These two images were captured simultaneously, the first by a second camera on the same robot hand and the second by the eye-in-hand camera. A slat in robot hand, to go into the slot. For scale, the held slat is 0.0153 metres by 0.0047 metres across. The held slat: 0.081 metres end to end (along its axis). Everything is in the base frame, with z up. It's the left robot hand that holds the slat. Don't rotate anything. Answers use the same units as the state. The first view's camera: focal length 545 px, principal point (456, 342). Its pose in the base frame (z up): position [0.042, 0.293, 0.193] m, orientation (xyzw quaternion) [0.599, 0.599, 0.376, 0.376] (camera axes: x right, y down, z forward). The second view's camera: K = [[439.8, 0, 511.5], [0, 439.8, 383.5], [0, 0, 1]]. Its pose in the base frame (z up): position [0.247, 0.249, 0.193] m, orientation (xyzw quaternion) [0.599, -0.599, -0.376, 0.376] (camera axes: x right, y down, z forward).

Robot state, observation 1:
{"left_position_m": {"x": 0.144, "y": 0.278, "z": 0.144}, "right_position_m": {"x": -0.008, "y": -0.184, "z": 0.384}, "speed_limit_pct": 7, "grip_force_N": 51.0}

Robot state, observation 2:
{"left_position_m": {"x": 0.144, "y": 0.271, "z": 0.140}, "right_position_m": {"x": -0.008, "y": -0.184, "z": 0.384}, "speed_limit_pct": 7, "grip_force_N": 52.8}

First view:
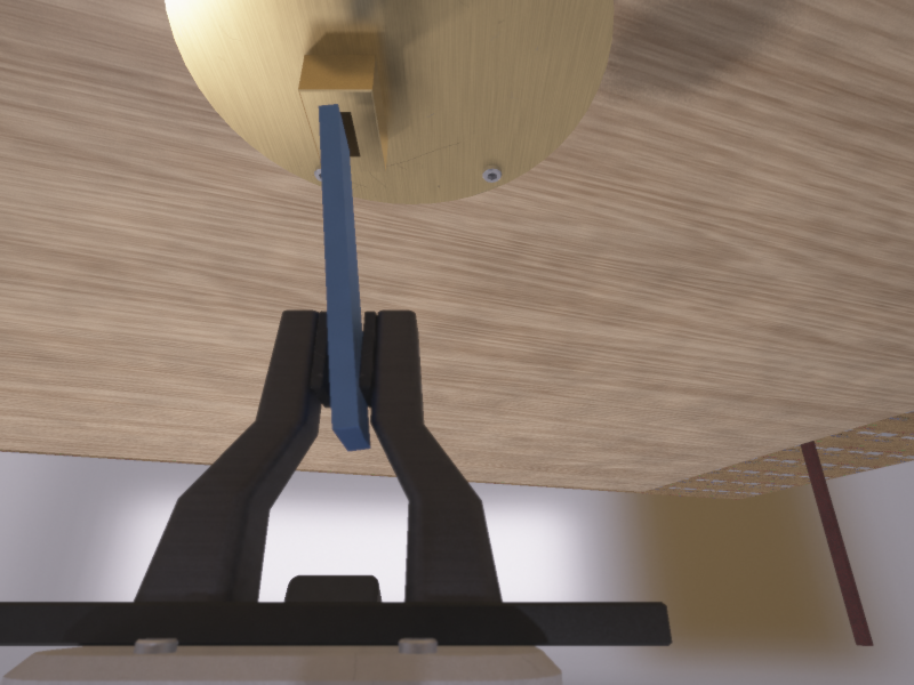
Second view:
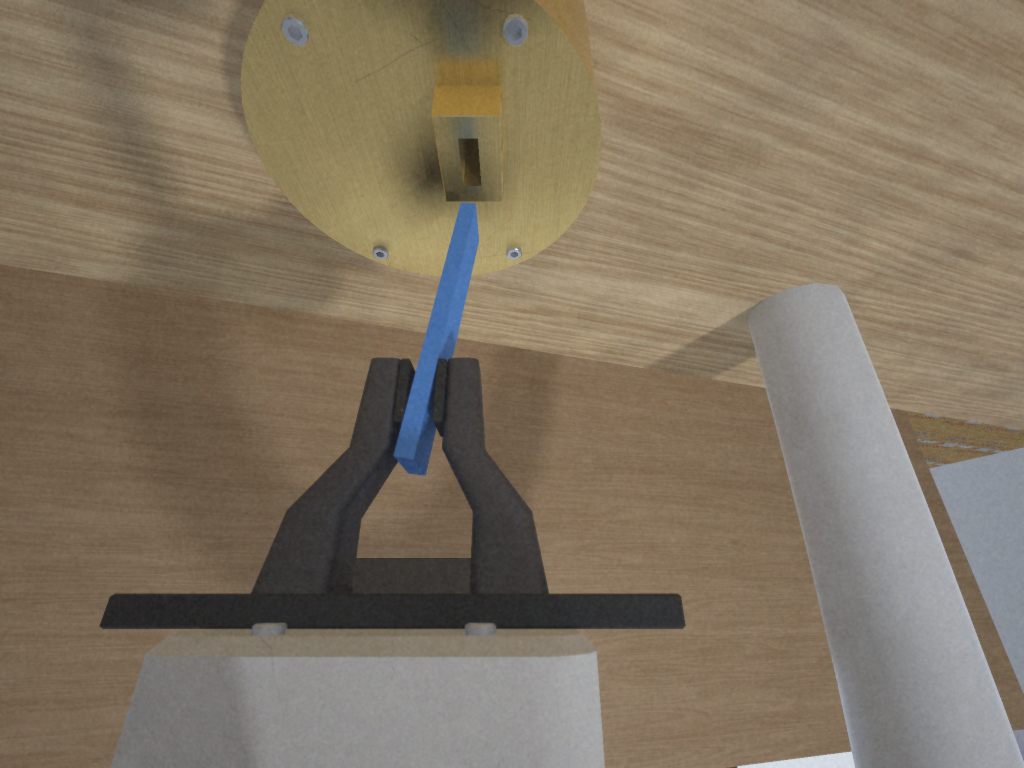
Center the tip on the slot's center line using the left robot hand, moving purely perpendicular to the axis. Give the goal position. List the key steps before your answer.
Now at {"x": 0.144, "y": 0.271, "z": 0.140}
Move by {"x": 0.013, "y": -0.001, "z": 0.000}
x: 0.144 + 0.013 = 0.157
y: 0.271 - 0.001 = 0.270
z: 0.140 + 0.000 = 0.140
So: {"x": 0.157, "y": 0.270, "z": 0.140}

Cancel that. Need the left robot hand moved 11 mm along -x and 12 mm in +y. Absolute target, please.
{"x": 0.133, "y": 0.283, "z": 0.140}
